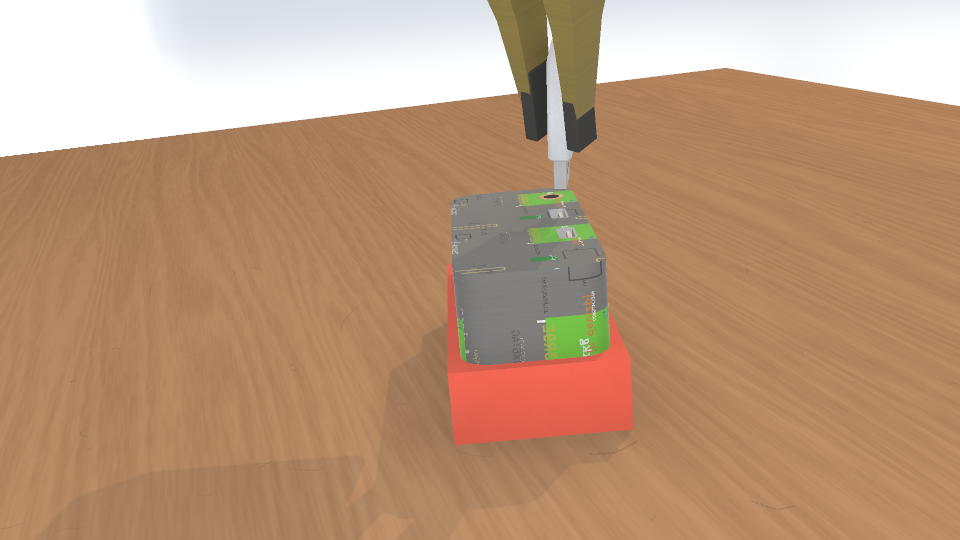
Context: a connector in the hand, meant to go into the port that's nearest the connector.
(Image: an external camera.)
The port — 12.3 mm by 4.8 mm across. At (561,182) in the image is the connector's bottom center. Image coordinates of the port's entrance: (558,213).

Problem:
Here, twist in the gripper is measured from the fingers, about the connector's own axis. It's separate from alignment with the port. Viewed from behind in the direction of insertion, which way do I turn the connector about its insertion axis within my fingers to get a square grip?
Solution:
Clockwise
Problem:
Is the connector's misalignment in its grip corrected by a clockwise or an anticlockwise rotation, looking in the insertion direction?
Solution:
Clockwise
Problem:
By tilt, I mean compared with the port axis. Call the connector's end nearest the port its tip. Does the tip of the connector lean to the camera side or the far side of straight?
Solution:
It leans to the far side, by 12°.
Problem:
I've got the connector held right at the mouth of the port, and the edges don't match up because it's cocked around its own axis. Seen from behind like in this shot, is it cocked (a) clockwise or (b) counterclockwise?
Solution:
a
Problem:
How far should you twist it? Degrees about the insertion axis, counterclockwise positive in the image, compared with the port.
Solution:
+12
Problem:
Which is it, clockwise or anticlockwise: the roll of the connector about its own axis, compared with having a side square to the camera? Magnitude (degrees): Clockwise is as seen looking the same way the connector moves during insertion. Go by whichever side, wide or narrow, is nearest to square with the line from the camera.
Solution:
6 deg clockwise
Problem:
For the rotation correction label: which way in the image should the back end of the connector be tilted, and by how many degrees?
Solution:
Left, 3°
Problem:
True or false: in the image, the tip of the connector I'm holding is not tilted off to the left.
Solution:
False
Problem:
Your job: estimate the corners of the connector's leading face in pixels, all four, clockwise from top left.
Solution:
(557,175), (569,175), (566,189), (553,189)
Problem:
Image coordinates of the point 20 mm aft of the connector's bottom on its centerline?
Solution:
(561,131)
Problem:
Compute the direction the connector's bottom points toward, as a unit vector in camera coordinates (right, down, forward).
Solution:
[0.05, 0.87, 0.49]
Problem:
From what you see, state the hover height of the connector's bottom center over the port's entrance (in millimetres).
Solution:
11.5
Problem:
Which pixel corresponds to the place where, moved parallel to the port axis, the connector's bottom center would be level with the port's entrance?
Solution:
(563,213)
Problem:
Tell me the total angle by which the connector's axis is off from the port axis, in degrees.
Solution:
13
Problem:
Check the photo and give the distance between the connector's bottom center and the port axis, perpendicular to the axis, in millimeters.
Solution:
1.9
